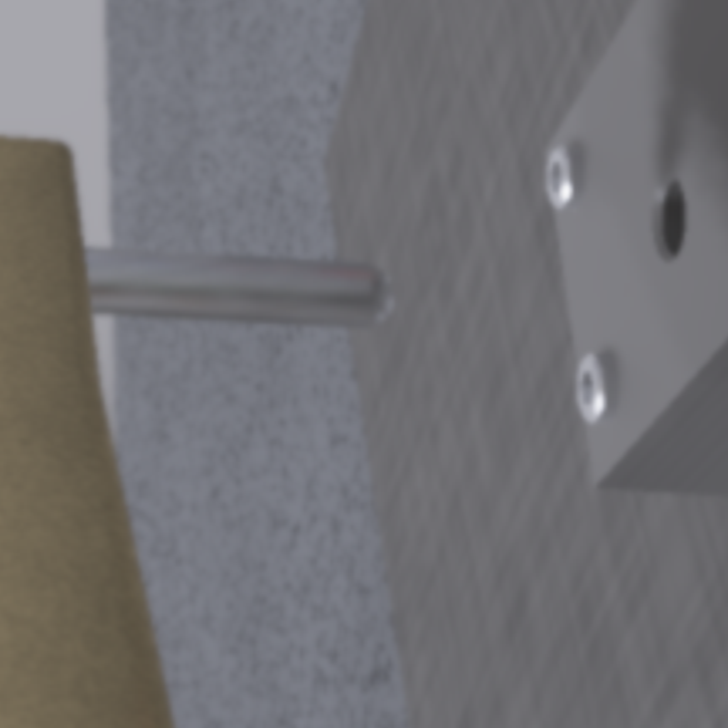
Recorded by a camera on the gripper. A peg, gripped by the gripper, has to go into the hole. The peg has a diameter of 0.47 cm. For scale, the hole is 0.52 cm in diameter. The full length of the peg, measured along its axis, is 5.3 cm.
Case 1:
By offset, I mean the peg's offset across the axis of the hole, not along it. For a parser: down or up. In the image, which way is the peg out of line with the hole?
down
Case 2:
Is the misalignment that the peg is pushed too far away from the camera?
Yes
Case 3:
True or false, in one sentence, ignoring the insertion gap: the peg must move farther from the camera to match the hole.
False, it must not move farther from the camera.
